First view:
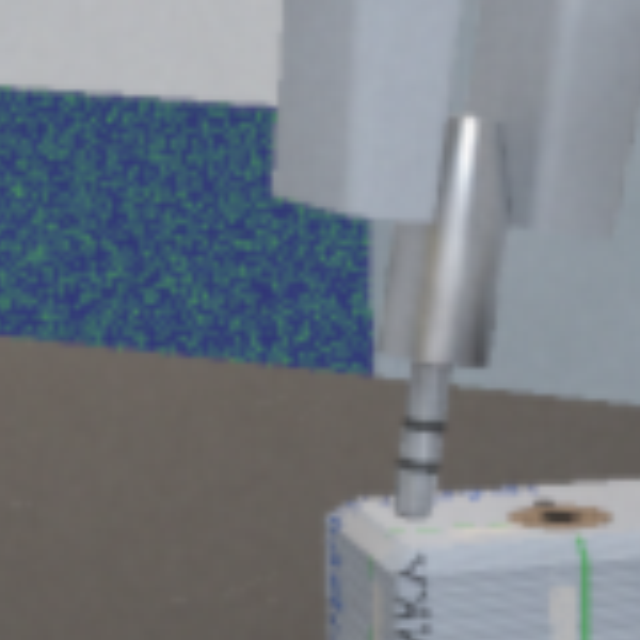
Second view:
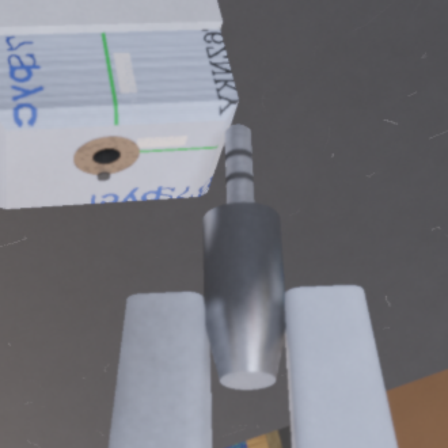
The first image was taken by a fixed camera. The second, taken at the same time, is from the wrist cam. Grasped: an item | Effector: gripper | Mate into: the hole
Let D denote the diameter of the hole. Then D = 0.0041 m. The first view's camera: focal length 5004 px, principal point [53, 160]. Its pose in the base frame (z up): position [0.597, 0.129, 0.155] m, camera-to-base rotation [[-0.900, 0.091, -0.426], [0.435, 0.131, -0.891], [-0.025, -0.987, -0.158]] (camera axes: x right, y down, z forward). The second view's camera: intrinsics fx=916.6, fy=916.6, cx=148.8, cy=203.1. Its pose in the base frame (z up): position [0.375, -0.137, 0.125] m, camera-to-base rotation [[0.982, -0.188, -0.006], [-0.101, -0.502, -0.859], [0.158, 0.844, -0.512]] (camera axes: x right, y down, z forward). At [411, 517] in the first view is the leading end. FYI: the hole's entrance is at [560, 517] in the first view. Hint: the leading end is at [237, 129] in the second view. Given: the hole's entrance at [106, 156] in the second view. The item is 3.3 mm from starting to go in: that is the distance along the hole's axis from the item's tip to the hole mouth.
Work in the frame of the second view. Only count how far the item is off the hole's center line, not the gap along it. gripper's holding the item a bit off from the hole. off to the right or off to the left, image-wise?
to the right
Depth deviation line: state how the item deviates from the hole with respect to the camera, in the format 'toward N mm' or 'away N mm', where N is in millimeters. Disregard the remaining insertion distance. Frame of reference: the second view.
toward 5 mm
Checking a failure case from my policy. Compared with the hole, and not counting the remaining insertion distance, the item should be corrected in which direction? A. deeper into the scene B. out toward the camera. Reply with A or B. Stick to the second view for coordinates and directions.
A
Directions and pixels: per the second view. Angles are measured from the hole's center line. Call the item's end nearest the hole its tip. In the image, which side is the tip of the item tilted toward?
Right
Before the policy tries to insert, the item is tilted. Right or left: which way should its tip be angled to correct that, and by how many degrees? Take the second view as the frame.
Left, 10 degrees
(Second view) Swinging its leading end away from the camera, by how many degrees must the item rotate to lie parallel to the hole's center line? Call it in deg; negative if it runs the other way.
0
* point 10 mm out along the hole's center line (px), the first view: [559, 407]
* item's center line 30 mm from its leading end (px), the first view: [458, 174]
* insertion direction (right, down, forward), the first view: [0.03, 0.99, 0.16]
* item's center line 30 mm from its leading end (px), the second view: [246, 340]
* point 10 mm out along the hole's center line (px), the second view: [116, 216]
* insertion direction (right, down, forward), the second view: [-0.16, -0.84, 0.51]
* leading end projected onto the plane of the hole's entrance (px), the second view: [232, 110]
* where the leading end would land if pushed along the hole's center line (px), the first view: [412, 554]
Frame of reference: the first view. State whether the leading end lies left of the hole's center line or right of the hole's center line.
left
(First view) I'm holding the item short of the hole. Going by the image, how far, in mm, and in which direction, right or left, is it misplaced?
13 mm, left
